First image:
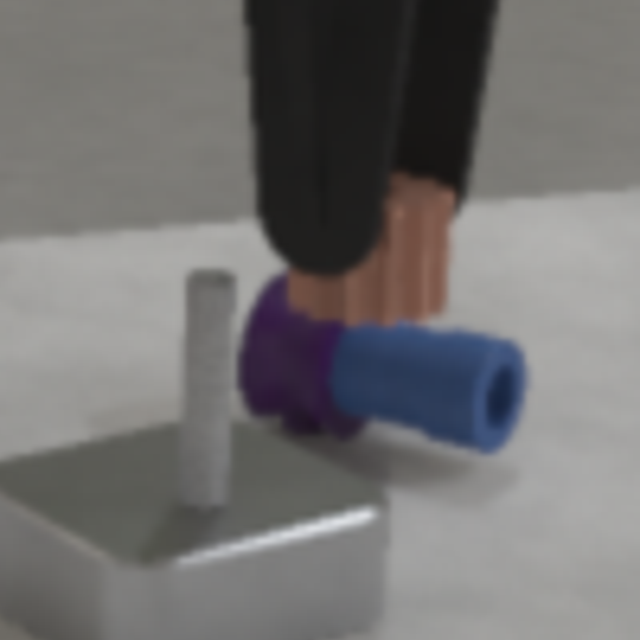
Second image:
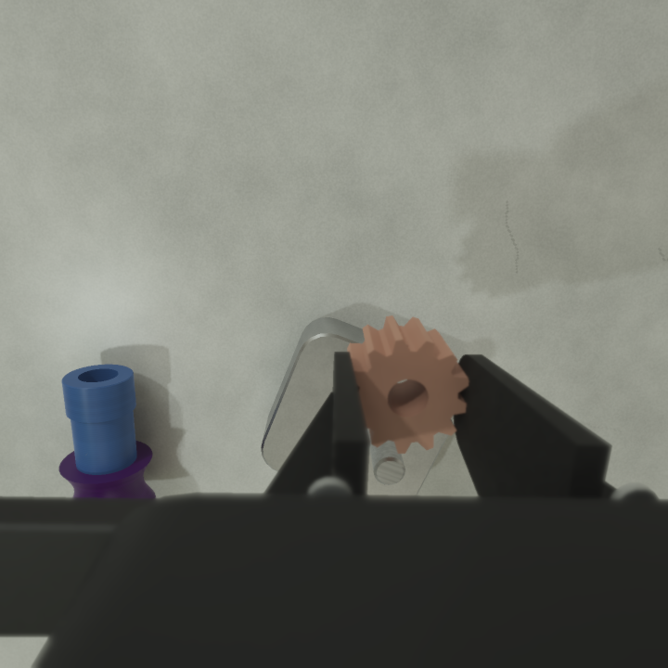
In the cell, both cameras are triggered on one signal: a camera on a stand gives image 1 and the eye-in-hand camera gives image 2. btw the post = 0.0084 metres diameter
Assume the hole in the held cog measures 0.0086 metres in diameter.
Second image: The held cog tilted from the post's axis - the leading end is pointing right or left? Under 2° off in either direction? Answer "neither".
neither
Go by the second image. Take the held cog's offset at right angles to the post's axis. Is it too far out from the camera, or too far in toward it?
Too far in toward the camera, 29 mm.
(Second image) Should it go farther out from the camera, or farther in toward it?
Farther out from the camera, 29 mm.
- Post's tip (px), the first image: [211, 273]
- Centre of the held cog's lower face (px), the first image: [367, 302]
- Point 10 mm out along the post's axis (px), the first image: [213, 215]
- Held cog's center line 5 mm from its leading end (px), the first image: [368, 273]
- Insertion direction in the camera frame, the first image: [-0.04, 0.98, 0.17]
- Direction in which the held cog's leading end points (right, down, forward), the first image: [-0.04, 0.99, 0.16]
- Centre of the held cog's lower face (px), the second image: [397, 366]
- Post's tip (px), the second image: [389, 472]
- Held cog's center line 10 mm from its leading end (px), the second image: [402, 382]
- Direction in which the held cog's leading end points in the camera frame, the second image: [-0.01, -0.30, 0.96]
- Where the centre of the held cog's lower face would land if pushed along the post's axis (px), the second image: [396, 365]
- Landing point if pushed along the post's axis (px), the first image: [366, 308]
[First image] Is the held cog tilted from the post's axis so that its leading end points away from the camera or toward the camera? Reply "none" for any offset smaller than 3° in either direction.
none
